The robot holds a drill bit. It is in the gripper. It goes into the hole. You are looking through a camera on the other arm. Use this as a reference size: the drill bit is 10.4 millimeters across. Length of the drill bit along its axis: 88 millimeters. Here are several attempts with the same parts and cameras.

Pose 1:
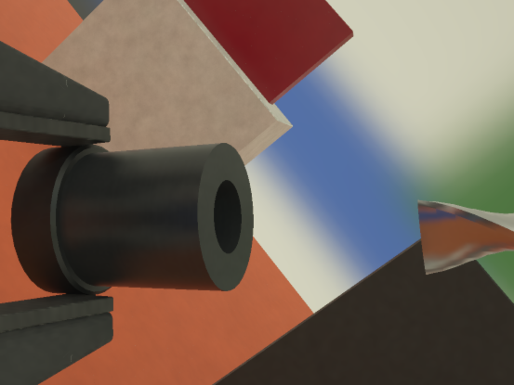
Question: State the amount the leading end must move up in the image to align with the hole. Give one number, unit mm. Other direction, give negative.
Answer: 3.2
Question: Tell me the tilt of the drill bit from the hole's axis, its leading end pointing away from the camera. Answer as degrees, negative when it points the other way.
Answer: -3
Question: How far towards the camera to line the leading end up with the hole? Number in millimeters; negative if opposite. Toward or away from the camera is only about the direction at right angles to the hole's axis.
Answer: 0.9
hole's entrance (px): (228, 216)

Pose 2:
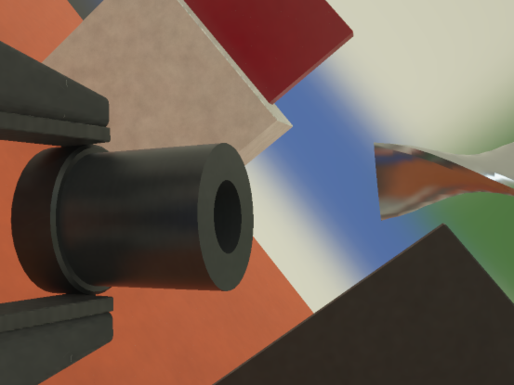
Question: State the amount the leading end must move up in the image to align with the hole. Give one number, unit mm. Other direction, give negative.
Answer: -4.2
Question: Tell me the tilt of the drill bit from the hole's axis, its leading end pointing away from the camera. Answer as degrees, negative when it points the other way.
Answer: -8
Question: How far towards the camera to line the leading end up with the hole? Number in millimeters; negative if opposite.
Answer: -4.2
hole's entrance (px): (228, 216)

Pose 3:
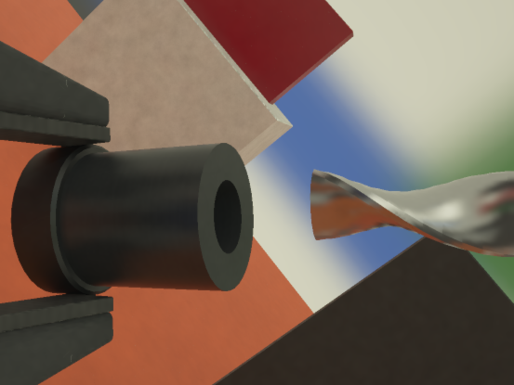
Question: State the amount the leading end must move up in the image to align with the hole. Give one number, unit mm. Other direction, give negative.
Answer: -1.4
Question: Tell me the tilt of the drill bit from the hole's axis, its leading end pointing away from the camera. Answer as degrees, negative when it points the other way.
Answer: 4
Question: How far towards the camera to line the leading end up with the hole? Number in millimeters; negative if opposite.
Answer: -0.6
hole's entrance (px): (228, 216)

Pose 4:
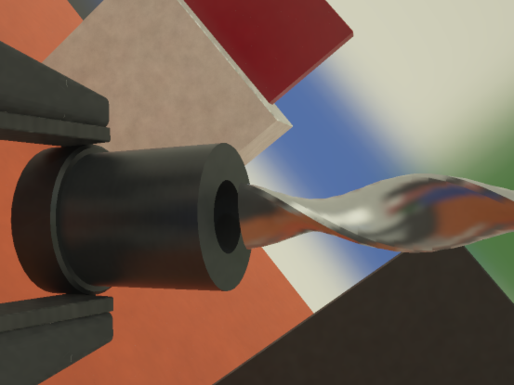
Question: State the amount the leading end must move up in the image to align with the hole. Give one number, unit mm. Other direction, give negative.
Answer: 0.0
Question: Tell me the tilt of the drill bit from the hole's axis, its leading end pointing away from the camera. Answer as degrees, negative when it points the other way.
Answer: 0
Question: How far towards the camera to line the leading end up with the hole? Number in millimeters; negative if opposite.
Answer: 0.0
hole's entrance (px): (228, 216)

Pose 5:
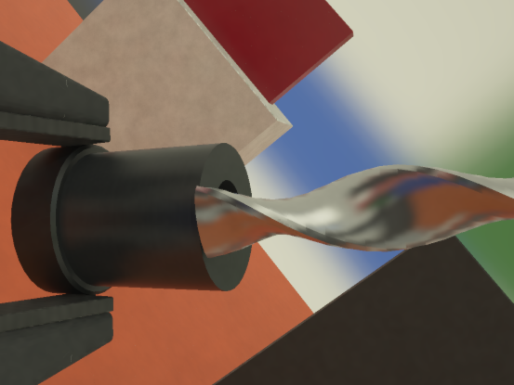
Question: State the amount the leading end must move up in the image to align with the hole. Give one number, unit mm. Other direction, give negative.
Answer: 0.8
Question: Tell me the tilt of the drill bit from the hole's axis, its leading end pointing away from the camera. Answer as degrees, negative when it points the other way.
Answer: -3
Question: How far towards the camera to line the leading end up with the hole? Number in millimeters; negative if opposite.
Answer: -10.0
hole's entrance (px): (228, 216)
